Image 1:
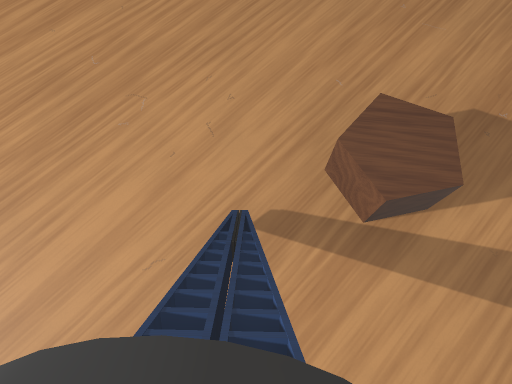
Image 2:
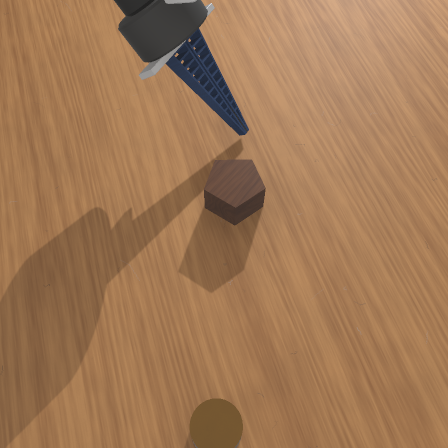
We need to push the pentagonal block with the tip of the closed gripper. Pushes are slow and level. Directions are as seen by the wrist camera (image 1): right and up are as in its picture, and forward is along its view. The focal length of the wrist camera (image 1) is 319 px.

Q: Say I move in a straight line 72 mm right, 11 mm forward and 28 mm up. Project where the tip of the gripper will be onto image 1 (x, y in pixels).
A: (374, 165)

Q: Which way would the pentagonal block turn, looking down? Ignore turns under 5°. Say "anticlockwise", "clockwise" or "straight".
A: clockwise

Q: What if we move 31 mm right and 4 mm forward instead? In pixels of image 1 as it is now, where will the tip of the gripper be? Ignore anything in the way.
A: (300, 218)

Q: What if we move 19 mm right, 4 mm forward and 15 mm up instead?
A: (276, 189)
